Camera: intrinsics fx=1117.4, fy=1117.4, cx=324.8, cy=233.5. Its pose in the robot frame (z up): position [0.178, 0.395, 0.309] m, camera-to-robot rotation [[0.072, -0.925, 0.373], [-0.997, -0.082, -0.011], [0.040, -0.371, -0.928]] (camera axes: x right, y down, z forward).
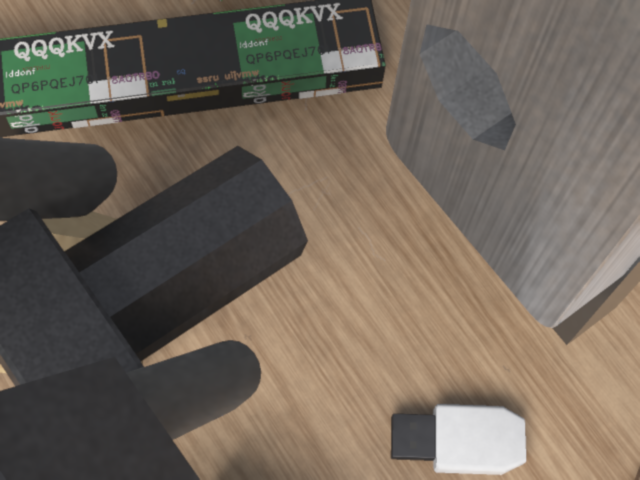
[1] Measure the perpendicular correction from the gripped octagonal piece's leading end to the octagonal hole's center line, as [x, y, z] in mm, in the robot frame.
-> [-6.6, -5.8, 16.1]
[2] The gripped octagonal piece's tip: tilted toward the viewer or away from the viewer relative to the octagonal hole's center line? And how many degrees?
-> 4 degrees away
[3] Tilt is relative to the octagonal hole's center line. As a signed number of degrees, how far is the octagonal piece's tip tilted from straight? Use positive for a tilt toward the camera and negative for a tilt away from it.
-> -4°
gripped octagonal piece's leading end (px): (269, 201)
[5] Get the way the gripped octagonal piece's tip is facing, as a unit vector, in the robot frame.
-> [0.66, -0.75, -0.07]
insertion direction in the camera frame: [0.80, -0.55, 0.25]
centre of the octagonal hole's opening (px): (465, 87)
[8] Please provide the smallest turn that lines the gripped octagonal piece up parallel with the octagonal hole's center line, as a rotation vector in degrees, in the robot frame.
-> [-3, -3, 0]
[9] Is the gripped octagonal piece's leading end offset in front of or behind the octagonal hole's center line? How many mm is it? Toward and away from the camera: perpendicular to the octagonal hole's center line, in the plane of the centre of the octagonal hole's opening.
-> 18.1 mm behind
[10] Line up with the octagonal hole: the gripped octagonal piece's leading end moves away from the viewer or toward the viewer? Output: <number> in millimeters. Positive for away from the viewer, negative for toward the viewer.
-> -18.1
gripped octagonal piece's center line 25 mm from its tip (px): (170, 264)
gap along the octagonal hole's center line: 43.5 mm
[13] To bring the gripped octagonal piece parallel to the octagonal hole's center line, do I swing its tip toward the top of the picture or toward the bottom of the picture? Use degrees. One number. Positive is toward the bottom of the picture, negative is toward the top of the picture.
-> -1
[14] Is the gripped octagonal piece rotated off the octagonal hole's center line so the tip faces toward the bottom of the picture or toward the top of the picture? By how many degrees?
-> 1 degree down
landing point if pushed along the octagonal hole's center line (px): (429, 95)
